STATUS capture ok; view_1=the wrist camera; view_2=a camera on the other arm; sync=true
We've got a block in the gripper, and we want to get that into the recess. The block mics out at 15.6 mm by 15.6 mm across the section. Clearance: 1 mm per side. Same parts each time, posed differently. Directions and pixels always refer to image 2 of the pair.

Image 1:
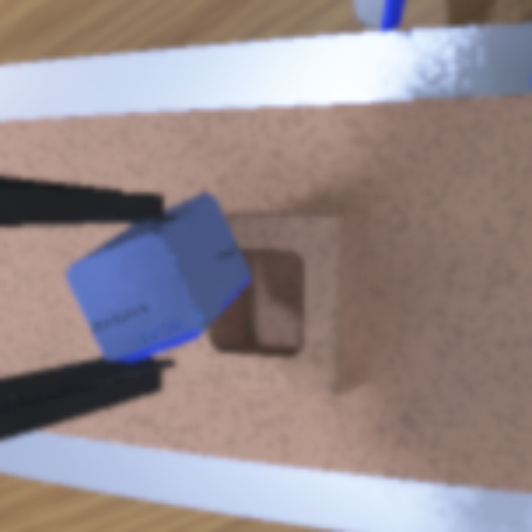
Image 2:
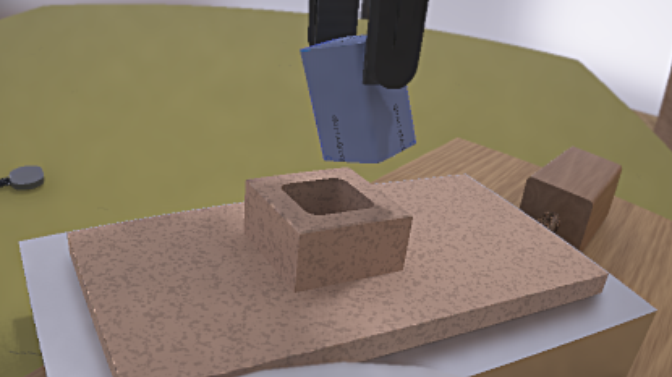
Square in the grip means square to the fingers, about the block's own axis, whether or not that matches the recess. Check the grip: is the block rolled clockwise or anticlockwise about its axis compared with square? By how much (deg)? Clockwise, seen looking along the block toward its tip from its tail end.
anticlockwise, 22°
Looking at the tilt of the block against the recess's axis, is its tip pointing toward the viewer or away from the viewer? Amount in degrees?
toward, 4°
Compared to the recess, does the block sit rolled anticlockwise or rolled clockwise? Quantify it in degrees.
anticlockwise, 21°
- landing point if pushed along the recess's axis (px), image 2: [362, 208]

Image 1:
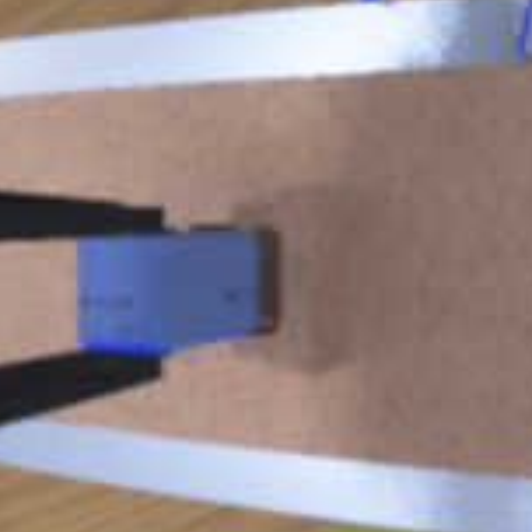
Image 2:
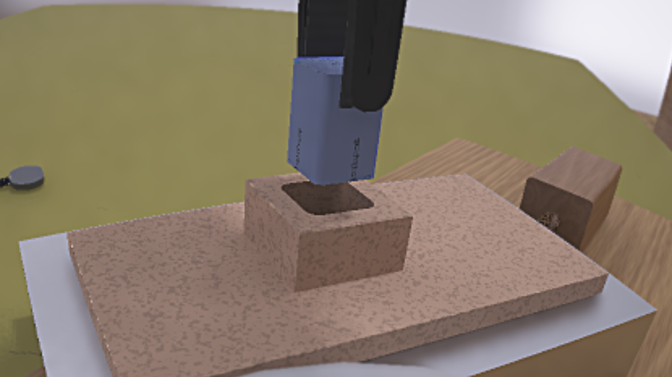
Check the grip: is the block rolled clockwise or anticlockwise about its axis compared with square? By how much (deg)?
0°
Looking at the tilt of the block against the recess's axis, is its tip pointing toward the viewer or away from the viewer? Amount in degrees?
0°
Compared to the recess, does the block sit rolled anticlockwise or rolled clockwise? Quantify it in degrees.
0°
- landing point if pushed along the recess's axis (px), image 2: [327, 195]

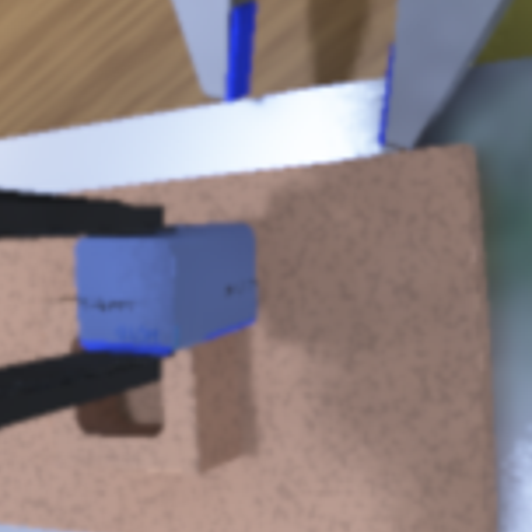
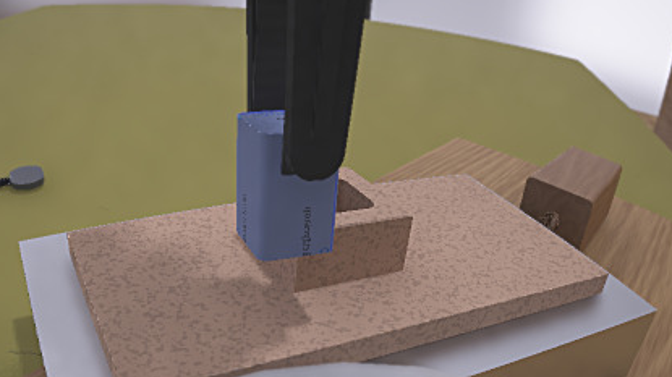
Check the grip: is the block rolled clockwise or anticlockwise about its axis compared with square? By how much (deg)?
anticlockwise, 1°
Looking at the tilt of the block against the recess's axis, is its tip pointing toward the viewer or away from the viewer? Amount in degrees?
toward, 3°
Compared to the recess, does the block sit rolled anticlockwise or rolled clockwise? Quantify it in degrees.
clockwise, 4°
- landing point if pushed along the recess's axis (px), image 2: [283, 242]

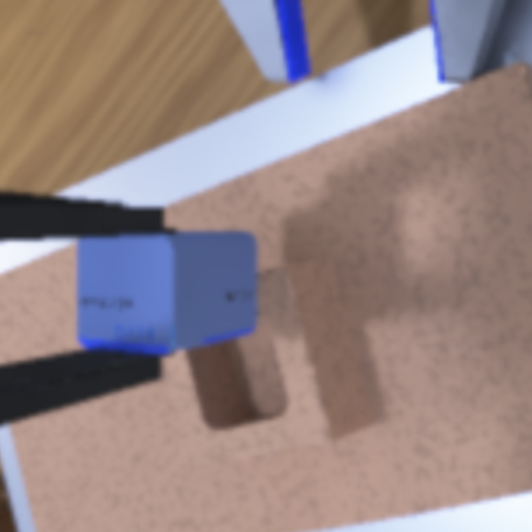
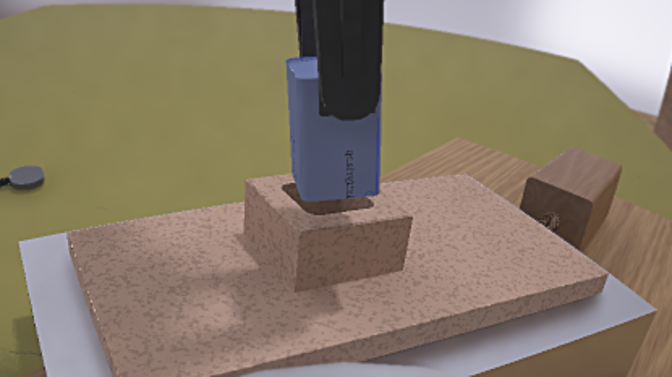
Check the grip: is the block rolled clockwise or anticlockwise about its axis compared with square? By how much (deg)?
0°
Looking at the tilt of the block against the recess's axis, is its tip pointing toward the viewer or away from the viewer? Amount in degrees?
away, 3°
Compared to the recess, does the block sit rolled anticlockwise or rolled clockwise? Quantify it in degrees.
clockwise, 18°
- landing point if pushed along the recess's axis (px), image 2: [329, 227]

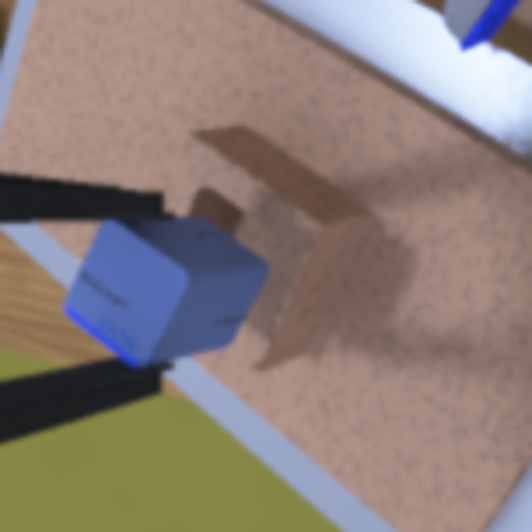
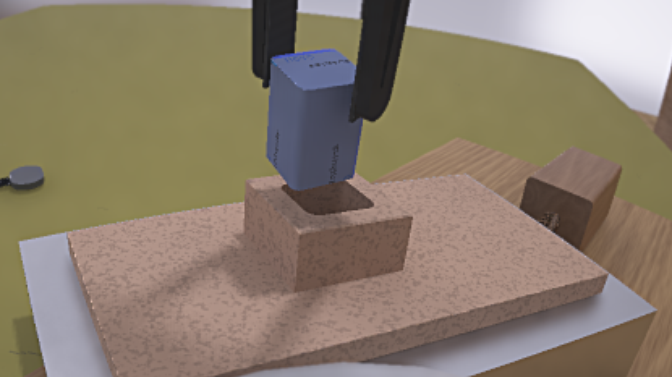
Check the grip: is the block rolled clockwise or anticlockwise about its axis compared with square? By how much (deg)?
clockwise, 30°
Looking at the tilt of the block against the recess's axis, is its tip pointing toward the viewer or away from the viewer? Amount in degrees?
away, 13°
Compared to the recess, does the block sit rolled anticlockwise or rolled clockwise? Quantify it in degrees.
anticlockwise, 1°
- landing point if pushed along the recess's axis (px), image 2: [306, 198]
